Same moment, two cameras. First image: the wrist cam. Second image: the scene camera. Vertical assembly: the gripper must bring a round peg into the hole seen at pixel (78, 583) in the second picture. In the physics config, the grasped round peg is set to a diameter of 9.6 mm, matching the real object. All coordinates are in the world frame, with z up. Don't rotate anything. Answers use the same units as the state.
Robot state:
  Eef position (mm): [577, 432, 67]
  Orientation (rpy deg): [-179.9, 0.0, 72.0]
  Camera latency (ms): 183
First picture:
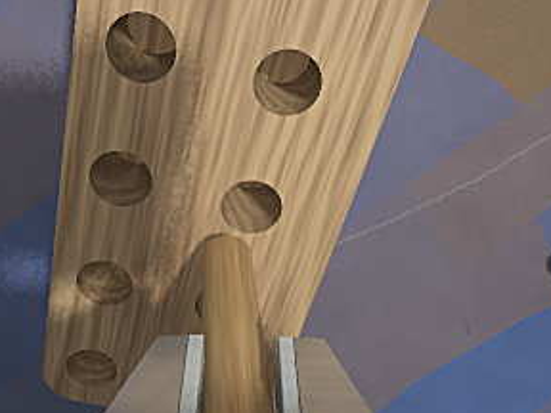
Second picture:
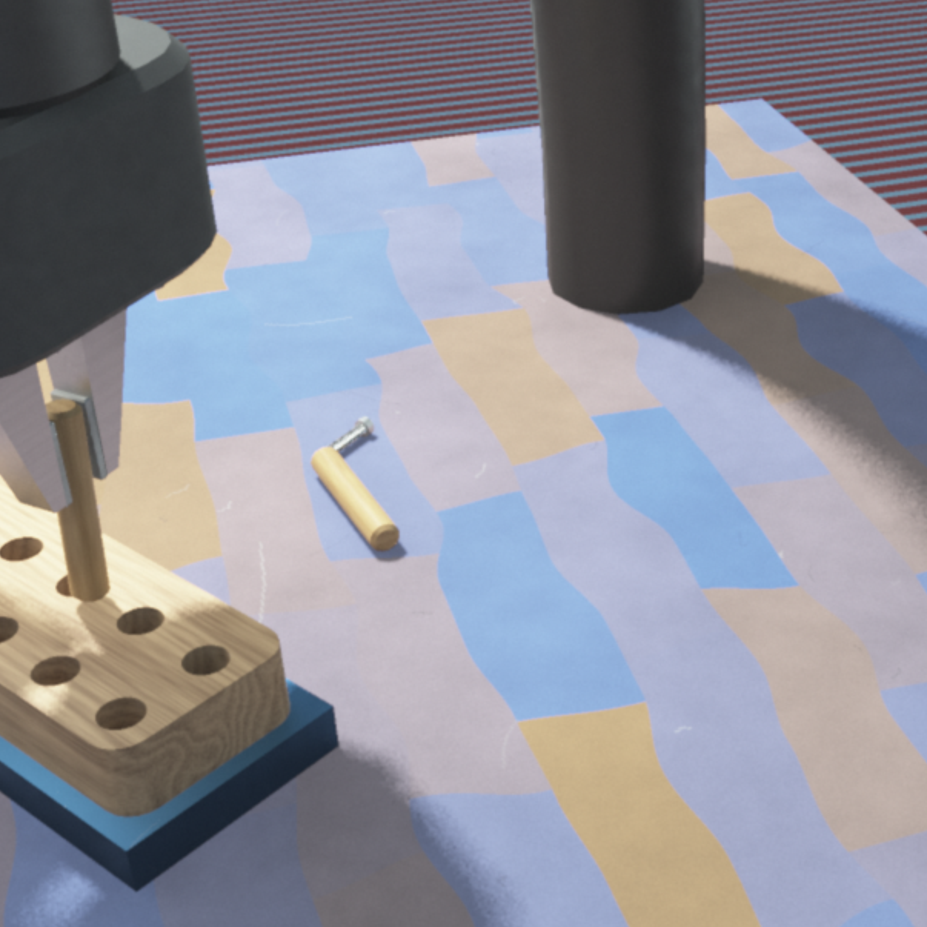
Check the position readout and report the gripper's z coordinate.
67 mm
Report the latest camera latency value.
183 ms
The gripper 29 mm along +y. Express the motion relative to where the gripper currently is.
[0, 29, 0]
